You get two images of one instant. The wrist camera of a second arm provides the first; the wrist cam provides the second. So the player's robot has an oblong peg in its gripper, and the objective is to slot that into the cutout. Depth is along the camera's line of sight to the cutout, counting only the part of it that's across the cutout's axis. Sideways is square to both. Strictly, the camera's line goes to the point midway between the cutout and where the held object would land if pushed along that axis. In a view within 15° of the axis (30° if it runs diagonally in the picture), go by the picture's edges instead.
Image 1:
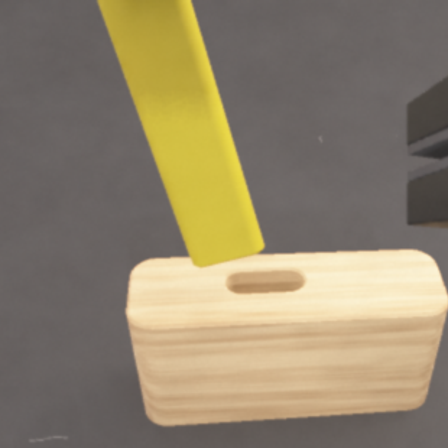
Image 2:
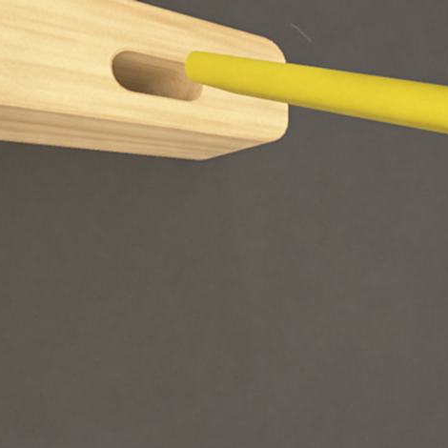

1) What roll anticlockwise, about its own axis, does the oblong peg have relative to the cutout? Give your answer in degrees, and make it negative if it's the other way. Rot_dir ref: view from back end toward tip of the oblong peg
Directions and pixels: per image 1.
-2

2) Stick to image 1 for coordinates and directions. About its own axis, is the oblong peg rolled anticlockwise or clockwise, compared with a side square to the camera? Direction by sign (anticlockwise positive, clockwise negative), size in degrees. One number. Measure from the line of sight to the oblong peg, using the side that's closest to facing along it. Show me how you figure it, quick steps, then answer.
Across its tip, its midline runs from (197, 265) to (261, 249)
Square to the camera, that would run from (197, 267) to (261, 247)
So it's rolled about 10° clockwise
Final answer: -10

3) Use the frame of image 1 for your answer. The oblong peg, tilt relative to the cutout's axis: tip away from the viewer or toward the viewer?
toward

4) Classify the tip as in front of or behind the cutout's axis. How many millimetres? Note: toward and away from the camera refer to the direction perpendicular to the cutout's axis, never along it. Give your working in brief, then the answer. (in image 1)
Image 1: tip at (229, 257), cutout at (265, 280)
Image 2: tip at (215, 73), cutout at (161, 76)
Let g be the gap along the axis, d the offset away from image 1's camera, and s the offset to the right in image 1
s ≈ -12.0 mm
In image 1 it looks 7.6 mm out along the axis: 0.76 g + 0.65 d + 0.02 s = 7.6
In image 2 it looks 14.4 mm out along the axis: 0.48 g - 0.53 d - 0.7 s = 14.4
Solving: g = 11.3 mm, d = -1.1 mm
Final answer: in front, 1.1 mm

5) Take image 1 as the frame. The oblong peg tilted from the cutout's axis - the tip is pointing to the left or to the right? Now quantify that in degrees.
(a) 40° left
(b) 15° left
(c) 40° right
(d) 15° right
d

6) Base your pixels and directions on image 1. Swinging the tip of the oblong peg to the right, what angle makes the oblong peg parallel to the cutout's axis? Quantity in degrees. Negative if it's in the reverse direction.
-15
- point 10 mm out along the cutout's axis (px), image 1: (264, 257)
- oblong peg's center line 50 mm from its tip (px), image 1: (180, 109)
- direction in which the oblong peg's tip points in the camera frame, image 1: [0.23, 0.84, 0.49]
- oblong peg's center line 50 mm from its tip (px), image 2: (348, 95)
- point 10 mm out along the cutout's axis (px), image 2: (175, 68)
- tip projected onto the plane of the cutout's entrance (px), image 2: (198, 81)
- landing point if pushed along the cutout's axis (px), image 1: (230, 282)

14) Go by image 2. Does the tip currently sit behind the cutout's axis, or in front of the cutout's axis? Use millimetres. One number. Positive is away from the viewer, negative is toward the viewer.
+10.4

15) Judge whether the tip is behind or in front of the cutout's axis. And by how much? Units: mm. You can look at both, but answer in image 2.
behind, 10.4 mm
